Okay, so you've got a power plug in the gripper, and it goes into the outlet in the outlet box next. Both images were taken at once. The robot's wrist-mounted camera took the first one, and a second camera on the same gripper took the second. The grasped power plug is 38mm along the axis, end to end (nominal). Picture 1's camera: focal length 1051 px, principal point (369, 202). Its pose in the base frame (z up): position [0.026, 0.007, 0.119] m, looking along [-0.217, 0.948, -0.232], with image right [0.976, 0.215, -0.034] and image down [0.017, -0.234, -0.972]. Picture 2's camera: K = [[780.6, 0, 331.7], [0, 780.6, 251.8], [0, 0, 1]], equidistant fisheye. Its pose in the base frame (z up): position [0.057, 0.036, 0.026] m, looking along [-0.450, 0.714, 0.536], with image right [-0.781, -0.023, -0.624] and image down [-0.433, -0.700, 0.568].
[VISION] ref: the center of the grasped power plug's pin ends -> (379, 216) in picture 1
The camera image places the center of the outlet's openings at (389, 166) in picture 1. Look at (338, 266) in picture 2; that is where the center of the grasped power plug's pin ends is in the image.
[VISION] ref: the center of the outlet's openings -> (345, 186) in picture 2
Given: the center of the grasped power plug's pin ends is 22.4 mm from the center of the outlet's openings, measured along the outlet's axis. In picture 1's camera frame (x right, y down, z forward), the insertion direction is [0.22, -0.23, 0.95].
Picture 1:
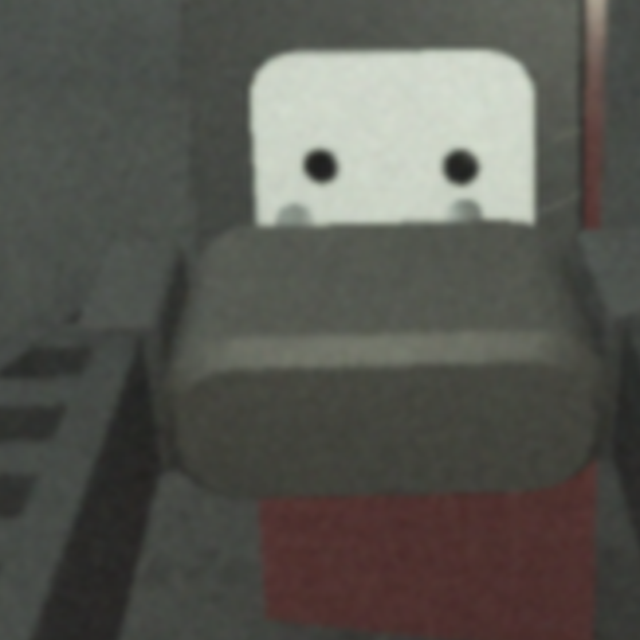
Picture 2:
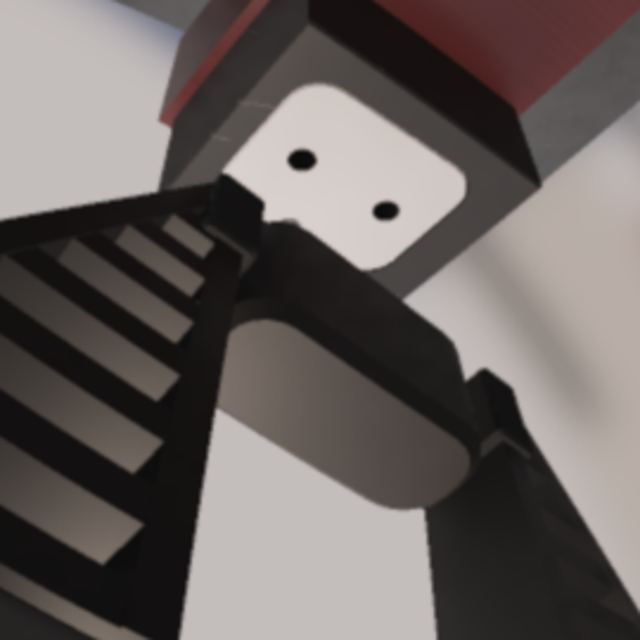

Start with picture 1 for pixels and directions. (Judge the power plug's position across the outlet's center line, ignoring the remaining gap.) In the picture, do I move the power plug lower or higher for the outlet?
Move it higher in the picture.
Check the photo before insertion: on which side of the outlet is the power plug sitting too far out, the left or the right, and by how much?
The right, 3.3 mm
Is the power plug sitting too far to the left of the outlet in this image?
No
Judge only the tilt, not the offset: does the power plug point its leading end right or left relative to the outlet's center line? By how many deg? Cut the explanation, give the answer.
12 degrees left
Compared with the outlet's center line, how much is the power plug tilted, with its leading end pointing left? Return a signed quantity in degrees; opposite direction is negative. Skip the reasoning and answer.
12
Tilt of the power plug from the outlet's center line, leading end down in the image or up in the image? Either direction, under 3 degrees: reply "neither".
up
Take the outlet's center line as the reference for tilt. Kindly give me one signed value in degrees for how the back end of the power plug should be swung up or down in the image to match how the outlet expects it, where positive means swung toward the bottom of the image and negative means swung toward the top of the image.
-13°
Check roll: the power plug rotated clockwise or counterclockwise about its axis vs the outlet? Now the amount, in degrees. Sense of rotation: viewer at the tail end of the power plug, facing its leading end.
2 degrees clockwise
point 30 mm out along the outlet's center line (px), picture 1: (334, 223)
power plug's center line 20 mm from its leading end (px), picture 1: (382, 311)
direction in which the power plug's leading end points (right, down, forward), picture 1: [0.00, -0.45, 0.89]
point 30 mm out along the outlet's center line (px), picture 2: (352, 316)
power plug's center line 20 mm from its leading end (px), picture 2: (339, 337)
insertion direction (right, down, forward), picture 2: [-0.02, -0.70, 0.71]
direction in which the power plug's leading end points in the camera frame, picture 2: [0.00, -0.45, 0.89]
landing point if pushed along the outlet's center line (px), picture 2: (334, 173)
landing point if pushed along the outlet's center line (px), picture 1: (414, 174)
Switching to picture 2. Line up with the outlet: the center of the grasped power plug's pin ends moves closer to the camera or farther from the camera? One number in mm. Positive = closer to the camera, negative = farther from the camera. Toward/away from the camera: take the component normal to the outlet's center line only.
-3.0
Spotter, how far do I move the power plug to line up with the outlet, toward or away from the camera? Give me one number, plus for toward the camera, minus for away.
-3.0 mm
